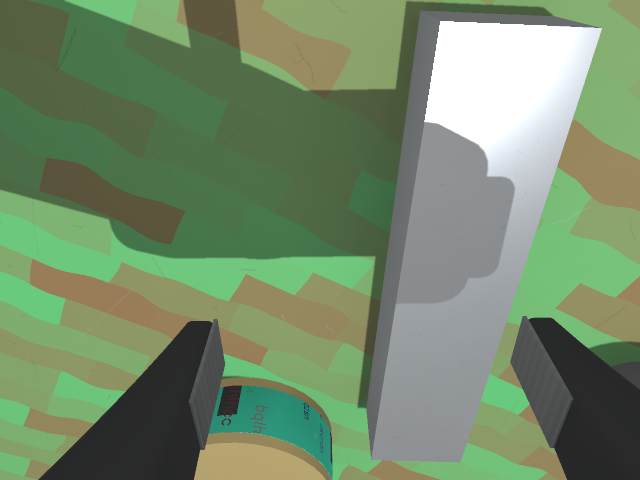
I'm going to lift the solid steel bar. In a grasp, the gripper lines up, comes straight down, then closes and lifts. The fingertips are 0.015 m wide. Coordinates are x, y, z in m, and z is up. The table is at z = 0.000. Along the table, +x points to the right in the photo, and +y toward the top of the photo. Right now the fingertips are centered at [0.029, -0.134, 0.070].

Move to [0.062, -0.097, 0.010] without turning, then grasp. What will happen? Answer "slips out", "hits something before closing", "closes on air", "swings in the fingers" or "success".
swings in the fingers

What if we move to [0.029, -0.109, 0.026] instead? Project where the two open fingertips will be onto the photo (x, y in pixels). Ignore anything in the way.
[239, 178] and [482, 174]

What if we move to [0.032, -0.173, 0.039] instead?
[259, 362] and [467, 360]

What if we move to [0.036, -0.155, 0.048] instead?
[262, 343] and [496, 341]

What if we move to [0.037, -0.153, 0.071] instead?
[256, 400] and [530, 398]

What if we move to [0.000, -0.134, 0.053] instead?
[128, 300] and [389, 298]

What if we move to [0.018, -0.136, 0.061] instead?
[184, 328] and [458, 325]

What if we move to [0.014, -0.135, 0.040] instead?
[188, 276] and [428, 274]

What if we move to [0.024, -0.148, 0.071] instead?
[204, 385] and [483, 383]
